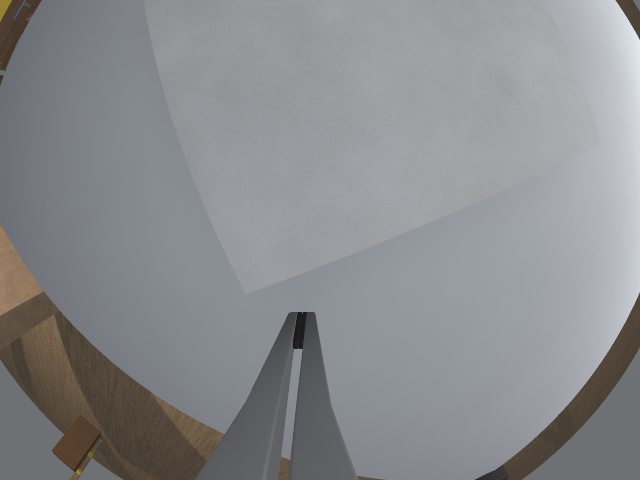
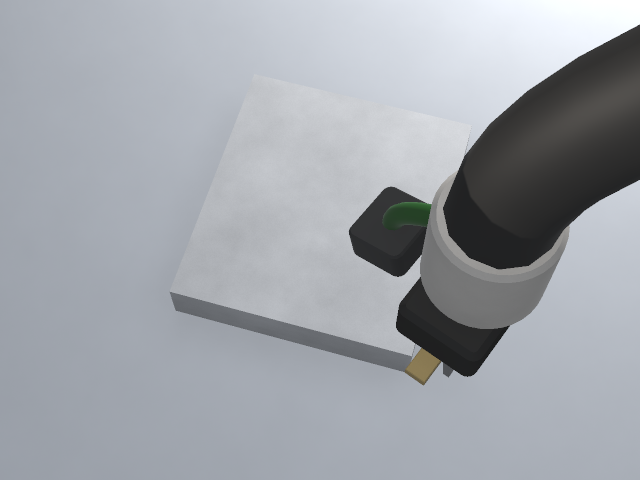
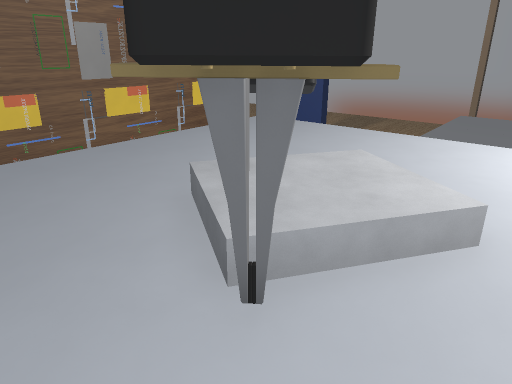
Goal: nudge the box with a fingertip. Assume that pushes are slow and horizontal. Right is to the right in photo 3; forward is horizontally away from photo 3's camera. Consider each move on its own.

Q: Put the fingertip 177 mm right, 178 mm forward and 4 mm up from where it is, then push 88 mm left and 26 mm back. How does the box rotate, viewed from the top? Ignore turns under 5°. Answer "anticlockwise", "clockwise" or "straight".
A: straight

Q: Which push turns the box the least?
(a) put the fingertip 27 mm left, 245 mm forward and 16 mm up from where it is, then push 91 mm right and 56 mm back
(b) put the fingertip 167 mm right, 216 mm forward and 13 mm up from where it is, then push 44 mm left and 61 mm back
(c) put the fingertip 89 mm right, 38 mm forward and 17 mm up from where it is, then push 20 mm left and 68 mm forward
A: (c)

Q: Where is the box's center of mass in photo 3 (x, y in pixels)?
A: [314, 198]

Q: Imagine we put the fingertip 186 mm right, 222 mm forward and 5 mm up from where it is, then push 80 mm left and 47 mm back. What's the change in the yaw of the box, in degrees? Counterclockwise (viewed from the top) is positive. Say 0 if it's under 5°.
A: 0

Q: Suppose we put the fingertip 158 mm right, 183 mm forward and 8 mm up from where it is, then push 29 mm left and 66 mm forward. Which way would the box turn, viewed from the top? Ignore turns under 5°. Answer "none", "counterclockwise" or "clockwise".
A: none

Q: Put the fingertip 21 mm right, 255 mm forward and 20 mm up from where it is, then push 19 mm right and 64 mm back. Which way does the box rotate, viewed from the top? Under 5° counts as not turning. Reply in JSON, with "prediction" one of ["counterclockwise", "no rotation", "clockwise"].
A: {"prediction": "no rotation"}
